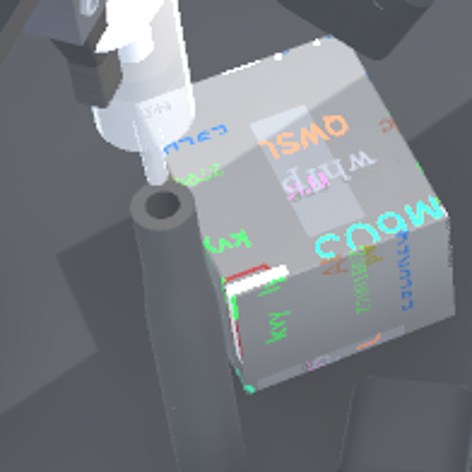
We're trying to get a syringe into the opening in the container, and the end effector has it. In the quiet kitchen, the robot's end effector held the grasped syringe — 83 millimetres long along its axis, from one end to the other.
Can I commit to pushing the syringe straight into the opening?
Yes. It's lined up and straight, so push it straight in.
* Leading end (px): [157, 177]
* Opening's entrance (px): [162, 205]
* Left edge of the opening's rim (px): [145, 208]
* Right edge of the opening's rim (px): [179, 201]
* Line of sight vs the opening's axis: 39 degrees
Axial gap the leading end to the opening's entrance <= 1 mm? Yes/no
No
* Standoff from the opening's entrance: 9.9 mm
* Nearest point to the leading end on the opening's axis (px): [157, 177]
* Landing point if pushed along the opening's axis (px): [162, 205]
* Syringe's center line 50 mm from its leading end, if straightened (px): [128, 27]
